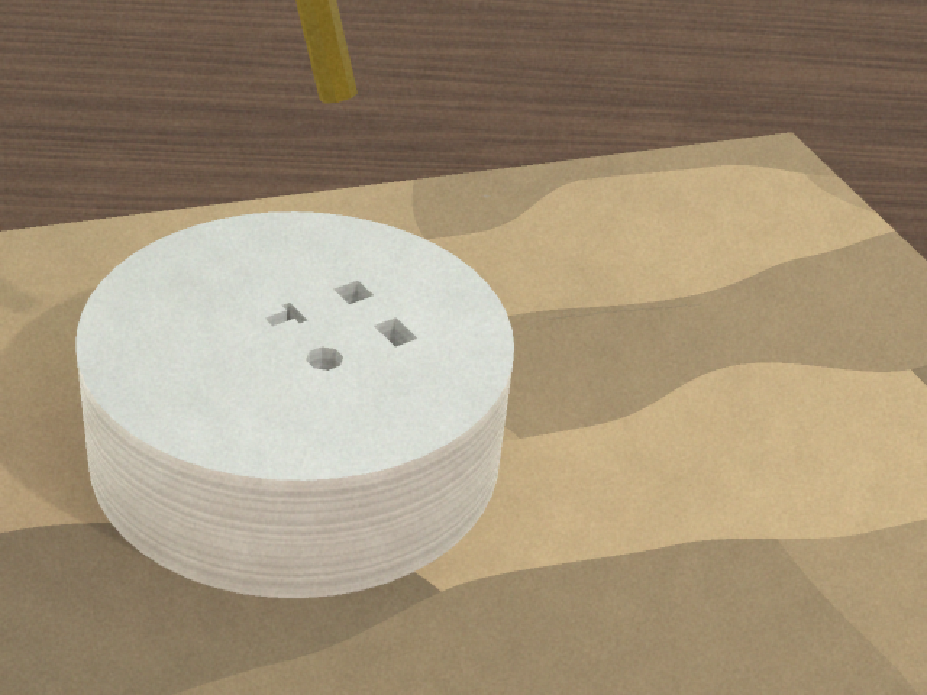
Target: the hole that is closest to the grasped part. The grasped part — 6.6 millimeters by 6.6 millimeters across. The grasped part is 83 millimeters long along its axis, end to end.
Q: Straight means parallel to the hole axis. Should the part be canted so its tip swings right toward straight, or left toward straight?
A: Left

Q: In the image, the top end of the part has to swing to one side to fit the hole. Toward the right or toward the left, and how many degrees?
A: Toward the right, 15°

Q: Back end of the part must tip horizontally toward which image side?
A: Right

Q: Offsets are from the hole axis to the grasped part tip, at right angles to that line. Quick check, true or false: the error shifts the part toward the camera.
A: False

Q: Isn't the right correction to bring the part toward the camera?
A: Yes

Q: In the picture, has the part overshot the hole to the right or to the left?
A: It has overshot to the right.

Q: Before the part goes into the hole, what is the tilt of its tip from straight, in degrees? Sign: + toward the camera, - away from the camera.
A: +10°

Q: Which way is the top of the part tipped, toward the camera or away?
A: away
